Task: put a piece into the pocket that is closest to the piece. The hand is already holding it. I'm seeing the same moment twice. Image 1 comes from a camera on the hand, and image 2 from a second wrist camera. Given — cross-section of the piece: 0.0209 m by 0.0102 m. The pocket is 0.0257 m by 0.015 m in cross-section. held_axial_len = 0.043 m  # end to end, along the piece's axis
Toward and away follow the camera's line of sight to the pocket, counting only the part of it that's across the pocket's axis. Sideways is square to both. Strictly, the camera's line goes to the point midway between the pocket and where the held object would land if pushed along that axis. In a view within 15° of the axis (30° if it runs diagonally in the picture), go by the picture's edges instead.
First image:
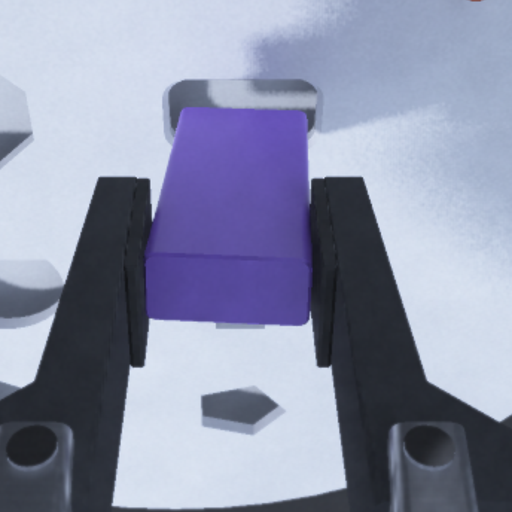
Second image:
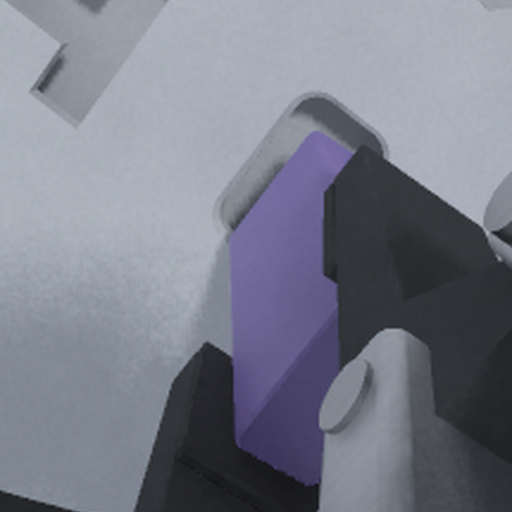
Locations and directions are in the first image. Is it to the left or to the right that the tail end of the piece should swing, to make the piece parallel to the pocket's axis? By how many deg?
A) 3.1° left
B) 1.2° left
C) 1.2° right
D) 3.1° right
D
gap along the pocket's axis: 6.1 mm
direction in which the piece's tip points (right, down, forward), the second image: [-0.11, -0.26, 0.96]
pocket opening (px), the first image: (242, 116)
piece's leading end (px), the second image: (298, 204)
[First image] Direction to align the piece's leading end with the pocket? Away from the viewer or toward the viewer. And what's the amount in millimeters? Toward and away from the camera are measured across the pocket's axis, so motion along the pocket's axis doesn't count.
1.1 mm away
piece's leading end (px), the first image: (243, 135)
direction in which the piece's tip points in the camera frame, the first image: [0.06, -0.39, 0.92]
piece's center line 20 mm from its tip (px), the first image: (236, 196)
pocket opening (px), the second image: (299, 186)
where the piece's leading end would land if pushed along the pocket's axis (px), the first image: (242, 111)
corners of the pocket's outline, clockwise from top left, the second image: (310, 87), (393, 151), (287, 282), (208, 220)
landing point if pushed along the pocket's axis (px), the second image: (305, 191)
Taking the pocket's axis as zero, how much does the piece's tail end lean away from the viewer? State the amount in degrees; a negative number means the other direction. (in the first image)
-15.4
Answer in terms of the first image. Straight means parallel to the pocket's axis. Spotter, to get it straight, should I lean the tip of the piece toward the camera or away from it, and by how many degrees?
Toward the camera, 15.4°
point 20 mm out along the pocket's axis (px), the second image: (272, 232)
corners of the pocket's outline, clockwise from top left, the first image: (166, 83), (319, 83), (314, 148), (170, 148)
